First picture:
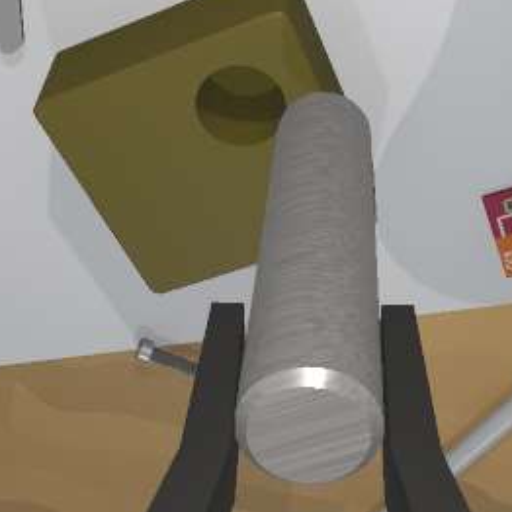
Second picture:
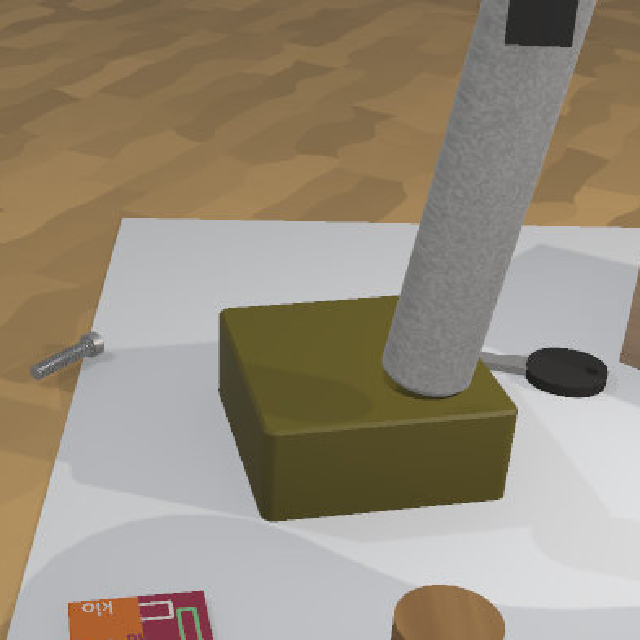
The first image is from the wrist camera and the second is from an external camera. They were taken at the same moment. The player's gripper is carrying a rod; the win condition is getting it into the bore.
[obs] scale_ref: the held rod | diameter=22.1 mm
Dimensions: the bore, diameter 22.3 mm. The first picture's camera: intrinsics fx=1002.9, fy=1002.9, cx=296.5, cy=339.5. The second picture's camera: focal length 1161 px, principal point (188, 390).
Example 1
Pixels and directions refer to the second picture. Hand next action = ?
Swing the rod's back end 9° left, pivoting on its tip. Move the rod 20.5 mm to the far side. Then slide it straight in.
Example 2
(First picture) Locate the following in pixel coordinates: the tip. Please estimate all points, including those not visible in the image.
(324, 134)
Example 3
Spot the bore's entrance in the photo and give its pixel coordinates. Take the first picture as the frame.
(240, 106)
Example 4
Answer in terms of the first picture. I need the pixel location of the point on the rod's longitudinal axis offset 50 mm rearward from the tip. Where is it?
(318, 234)
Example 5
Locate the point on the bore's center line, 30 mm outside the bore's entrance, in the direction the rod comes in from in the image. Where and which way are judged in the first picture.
(232, 175)
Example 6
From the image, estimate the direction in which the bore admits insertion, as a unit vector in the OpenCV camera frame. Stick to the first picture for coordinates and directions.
[0.02, -0.68, 0.73]
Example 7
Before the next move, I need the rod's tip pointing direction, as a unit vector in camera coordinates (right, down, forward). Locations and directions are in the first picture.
[0.04, -0.56, 0.83]
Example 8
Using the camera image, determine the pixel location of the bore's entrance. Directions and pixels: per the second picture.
(424, 378)
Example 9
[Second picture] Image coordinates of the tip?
(424, 376)
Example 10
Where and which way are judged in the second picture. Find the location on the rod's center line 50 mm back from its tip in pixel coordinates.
(481, 187)
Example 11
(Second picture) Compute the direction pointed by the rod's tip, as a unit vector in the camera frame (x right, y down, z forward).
[-0.15, 0.84, 0.53]
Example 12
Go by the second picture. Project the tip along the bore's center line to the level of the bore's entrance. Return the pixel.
(419, 418)
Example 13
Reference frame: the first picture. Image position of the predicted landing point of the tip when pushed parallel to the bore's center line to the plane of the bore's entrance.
(324, 107)
